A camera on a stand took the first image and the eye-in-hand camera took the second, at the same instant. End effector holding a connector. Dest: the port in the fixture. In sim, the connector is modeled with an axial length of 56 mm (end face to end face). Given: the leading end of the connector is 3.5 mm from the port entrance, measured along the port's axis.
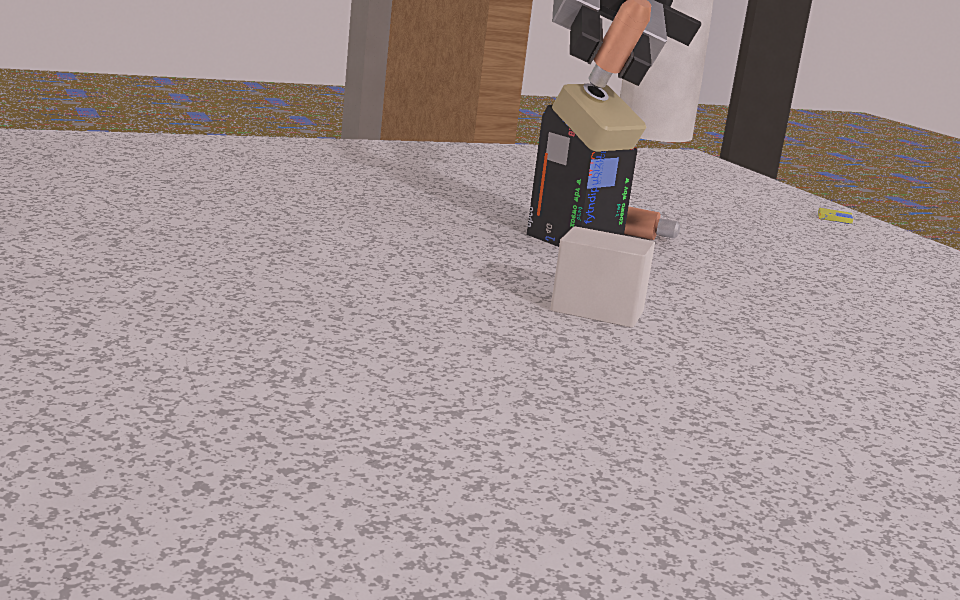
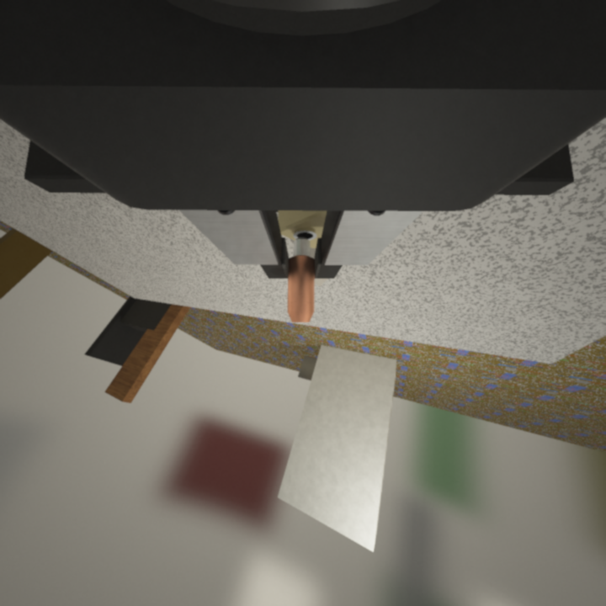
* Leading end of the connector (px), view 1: (595, 83)
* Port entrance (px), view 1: (596, 91)
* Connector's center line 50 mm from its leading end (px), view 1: (637, 10)
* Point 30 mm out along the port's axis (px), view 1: (621, 48)
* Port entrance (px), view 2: (305, 235)
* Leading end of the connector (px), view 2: (302, 239)
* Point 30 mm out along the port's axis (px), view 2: (304, 278)
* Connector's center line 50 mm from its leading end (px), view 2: (300, 313)
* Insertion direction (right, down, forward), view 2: [0.00, -0.99, 0.11]
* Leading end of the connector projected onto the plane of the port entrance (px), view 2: (302, 234)
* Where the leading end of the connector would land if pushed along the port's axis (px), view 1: (592, 88)

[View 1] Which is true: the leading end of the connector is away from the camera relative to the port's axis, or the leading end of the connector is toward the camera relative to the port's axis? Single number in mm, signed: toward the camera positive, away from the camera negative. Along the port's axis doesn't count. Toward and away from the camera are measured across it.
-1.5
